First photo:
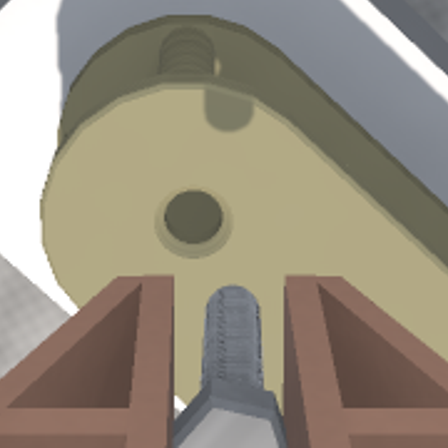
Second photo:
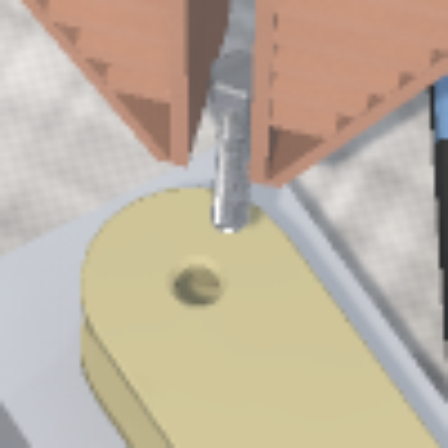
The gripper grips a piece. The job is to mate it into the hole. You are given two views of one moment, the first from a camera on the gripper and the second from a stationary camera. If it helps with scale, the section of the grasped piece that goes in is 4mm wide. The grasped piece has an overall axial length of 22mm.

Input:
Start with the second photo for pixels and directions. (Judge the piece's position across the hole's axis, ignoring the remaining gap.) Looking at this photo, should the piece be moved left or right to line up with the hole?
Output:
It should be moved left.
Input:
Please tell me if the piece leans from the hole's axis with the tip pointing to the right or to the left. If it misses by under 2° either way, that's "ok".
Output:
ok
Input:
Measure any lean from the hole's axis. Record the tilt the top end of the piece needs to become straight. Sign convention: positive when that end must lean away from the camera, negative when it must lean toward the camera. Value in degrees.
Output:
-13°
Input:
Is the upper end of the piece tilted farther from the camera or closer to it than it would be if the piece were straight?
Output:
farther
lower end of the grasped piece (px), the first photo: [232, 311]
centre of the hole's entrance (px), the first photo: [193, 222]
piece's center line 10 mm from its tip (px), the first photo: [232, 371]
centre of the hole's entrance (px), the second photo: [197, 281]
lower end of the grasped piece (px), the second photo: [229, 220]
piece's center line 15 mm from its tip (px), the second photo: [238, 119]
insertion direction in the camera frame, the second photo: [-0.05, 0.46, 0.89]
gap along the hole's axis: 13 mm
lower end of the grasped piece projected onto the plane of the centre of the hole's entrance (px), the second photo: [224, 282]
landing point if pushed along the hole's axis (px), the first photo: [228, 216]
